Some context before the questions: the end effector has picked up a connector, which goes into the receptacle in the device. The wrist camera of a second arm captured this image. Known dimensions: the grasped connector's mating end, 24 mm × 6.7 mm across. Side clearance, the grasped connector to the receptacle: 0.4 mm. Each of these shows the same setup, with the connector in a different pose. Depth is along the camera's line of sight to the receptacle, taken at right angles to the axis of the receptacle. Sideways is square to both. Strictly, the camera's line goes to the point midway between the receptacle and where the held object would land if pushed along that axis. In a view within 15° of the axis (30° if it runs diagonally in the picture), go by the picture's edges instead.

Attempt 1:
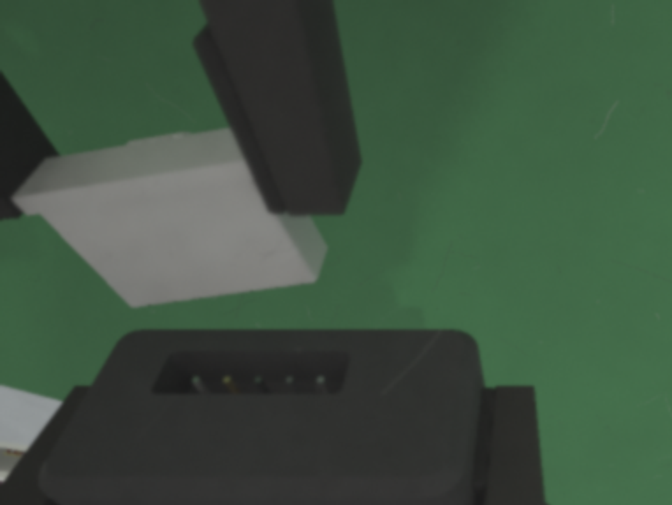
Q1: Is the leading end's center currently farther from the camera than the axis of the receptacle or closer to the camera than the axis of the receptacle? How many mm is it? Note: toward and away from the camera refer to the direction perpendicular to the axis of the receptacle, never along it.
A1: farther, 3.7 mm

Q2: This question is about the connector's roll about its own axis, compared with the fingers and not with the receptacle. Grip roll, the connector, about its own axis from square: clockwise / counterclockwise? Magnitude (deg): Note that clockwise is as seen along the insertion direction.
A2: 0.0°
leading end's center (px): [231, 277]

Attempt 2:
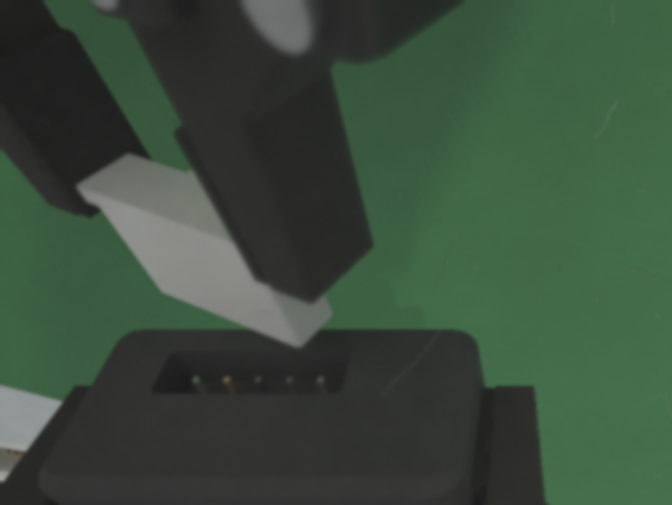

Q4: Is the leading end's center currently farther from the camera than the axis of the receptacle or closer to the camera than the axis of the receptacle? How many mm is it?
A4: farther, 4.9 mm

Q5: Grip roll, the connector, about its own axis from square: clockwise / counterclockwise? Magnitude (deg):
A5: 0.0°
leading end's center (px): [246, 303]

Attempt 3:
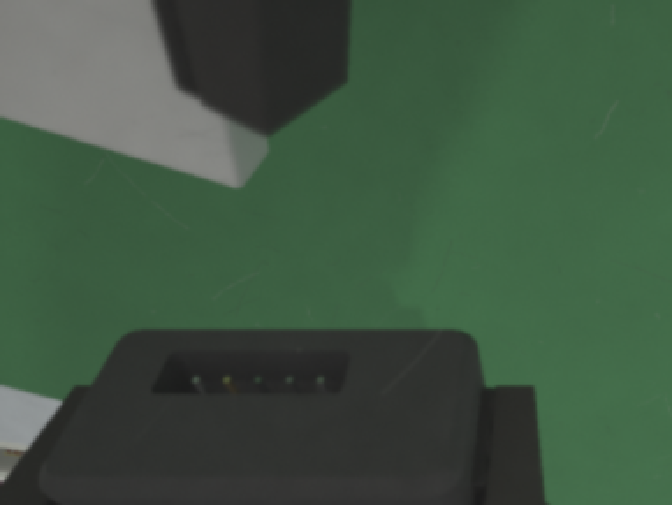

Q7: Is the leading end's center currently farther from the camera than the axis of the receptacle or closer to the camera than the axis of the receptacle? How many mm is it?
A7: farther, 2.4 mm
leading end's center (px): [127, 131]
